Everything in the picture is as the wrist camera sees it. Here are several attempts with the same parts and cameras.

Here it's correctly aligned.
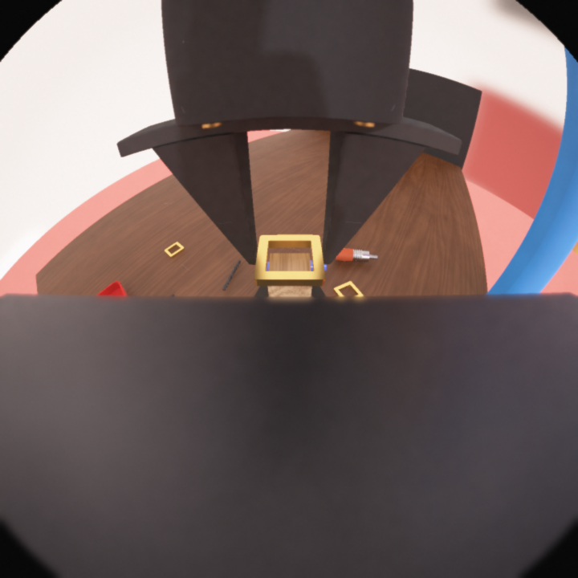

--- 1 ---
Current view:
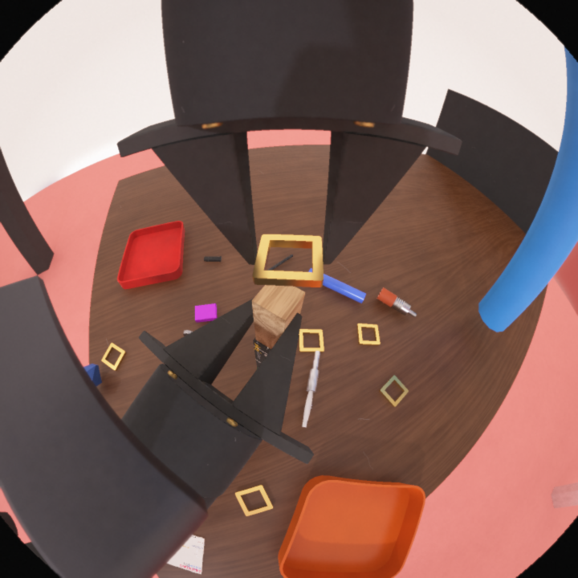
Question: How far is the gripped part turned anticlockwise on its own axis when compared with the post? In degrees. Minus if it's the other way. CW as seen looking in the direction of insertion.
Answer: +27
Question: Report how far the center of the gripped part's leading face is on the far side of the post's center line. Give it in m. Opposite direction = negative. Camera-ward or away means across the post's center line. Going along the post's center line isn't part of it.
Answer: +0.0063
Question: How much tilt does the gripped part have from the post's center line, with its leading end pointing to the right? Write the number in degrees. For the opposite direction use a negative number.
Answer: +5
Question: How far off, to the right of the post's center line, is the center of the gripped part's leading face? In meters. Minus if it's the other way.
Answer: +0.0034
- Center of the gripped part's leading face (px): (289, 262)
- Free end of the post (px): (279, 296)
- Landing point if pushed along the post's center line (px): (286, 287)

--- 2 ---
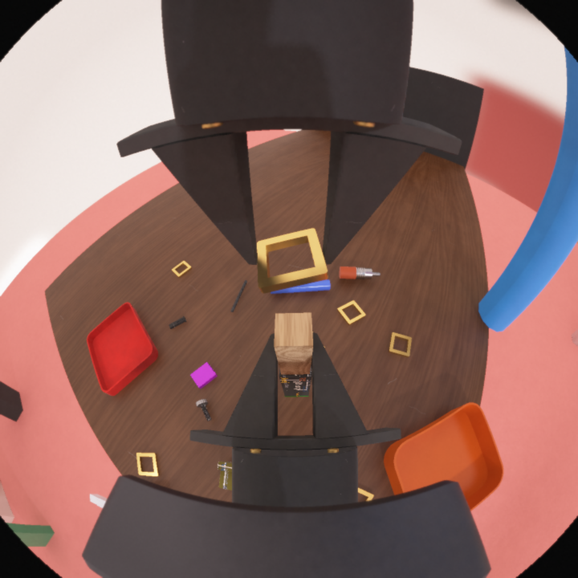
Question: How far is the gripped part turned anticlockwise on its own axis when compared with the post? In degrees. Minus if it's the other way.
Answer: +6
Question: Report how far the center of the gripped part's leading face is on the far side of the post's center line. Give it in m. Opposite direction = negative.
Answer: +0.0169
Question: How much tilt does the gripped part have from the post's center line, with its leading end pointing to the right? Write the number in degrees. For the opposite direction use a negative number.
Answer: +10
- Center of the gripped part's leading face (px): (290, 262)
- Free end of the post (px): (293, 328)
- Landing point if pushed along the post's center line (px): (293, 302)
